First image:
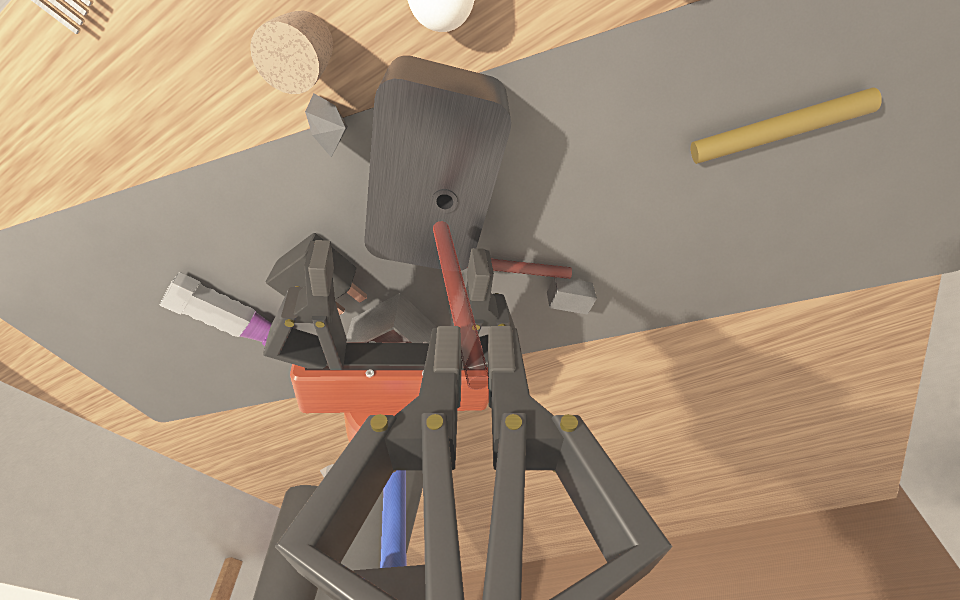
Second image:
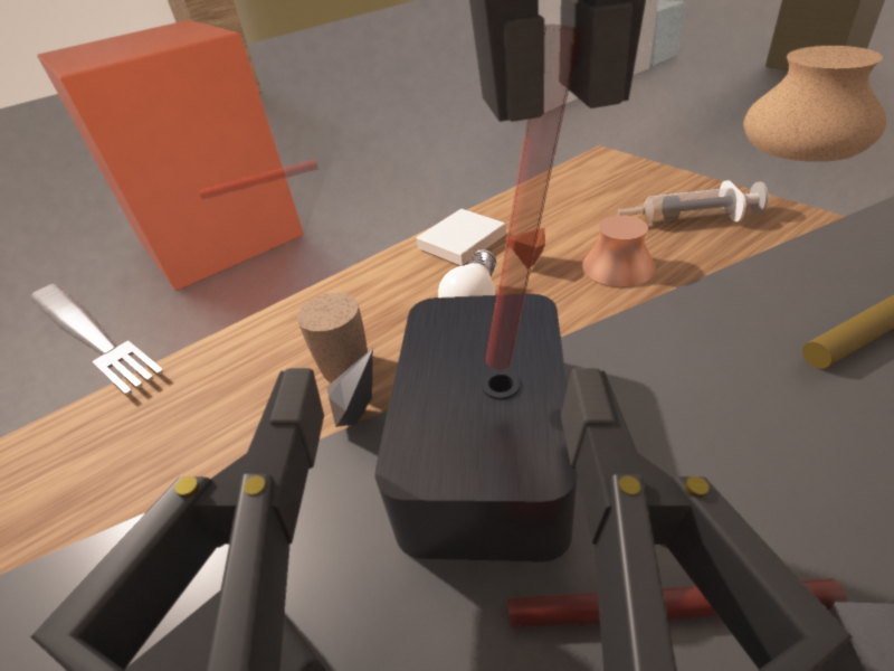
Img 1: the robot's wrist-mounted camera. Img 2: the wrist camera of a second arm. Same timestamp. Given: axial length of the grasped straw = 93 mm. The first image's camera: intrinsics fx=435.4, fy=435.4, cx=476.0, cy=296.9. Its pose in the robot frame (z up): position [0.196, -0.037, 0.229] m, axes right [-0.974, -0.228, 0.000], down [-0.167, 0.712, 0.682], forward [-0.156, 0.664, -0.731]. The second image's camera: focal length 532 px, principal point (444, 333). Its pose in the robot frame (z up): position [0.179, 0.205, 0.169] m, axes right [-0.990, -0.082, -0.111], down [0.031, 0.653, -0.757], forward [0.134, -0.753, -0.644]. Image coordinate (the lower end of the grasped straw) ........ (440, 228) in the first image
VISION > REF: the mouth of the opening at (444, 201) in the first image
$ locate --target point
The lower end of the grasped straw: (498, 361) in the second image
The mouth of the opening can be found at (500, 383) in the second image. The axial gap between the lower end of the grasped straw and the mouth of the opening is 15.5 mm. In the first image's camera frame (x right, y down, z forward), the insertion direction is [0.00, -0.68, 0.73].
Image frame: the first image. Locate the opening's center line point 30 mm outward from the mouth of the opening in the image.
(441, 236)
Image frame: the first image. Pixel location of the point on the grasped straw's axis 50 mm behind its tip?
(457, 296)
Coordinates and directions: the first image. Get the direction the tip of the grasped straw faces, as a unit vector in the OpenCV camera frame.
[-0.20, -0.66, 0.72]
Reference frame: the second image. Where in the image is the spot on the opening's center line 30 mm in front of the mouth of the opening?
(496, 314)
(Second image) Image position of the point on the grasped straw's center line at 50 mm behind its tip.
(526, 216)
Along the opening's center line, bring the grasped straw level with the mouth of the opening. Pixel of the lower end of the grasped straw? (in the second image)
(500, 395)
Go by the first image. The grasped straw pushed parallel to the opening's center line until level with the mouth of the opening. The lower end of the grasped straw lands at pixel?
(442, 210)
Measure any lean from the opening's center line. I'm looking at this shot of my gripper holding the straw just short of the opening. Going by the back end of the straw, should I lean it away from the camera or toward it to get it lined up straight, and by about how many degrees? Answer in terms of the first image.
Away from the camera, 2°
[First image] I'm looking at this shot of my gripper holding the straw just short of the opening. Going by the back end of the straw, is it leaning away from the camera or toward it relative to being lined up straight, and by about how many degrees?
Toward the camera, 2°
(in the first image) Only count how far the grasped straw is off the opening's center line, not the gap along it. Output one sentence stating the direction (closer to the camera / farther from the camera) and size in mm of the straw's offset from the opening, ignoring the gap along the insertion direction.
The straw is 5 mm farther from the camera.
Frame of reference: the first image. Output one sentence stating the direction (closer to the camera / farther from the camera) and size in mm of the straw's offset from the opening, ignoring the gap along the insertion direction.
The straw is 5 mm farther from the camera.
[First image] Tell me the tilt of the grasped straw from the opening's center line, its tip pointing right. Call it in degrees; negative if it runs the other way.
-11
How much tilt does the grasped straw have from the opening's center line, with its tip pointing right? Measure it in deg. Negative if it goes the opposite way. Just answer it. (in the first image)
-11
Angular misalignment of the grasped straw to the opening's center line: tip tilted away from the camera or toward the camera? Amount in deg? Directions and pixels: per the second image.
toward, 2°
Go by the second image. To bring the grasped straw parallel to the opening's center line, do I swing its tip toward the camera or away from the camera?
away
